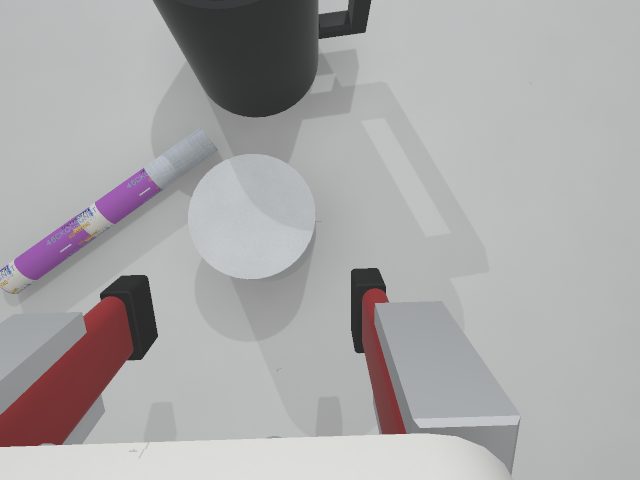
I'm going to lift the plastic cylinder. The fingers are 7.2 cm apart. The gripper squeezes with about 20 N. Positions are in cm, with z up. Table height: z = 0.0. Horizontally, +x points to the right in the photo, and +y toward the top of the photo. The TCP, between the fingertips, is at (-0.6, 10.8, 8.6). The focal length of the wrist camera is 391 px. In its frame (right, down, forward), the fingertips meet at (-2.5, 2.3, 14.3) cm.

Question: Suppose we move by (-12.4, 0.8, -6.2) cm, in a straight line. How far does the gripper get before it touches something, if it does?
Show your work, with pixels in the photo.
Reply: Path of the gripper's tip: (252, 304) to (35, 284)
Height above the table: 8.6 cm to 2.4 cm
Nothing is in the way.
Answer: All the way
